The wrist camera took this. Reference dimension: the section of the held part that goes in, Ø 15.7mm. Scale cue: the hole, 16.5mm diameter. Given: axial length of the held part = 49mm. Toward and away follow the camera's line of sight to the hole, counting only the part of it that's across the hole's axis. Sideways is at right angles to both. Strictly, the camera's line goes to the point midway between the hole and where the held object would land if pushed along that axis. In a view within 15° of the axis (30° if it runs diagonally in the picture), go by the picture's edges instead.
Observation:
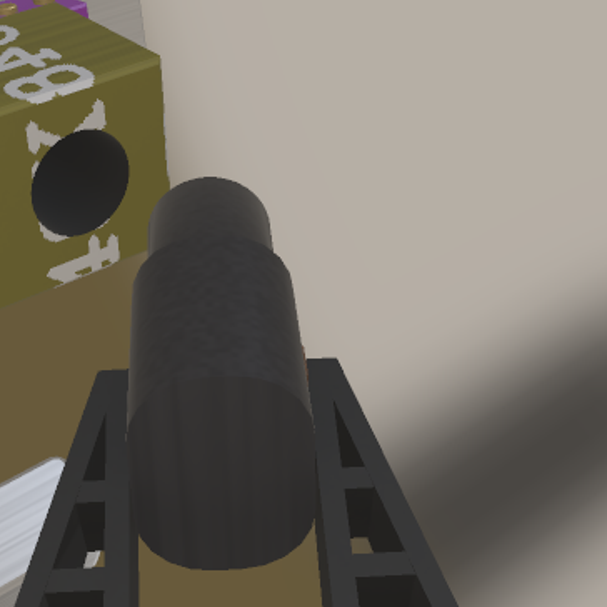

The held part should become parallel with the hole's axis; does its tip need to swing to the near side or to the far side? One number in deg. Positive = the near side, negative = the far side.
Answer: 25
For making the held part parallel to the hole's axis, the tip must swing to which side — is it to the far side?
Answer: no
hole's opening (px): [81, 183]
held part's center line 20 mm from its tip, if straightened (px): [307, 293]
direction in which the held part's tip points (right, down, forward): [-0.01, -0.57, 0.82]
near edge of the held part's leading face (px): [170, 190]
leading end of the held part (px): [208, 228]
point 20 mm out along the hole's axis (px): [157, 236]
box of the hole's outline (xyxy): [31, 129, 129, 236]
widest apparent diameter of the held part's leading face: 116 px
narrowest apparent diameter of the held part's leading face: 100 px
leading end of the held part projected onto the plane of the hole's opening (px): [90, 151]
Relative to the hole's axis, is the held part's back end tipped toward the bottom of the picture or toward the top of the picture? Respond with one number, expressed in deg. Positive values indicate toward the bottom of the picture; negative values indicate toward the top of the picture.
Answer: 24
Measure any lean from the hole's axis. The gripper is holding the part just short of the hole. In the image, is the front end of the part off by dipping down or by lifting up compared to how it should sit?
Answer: up
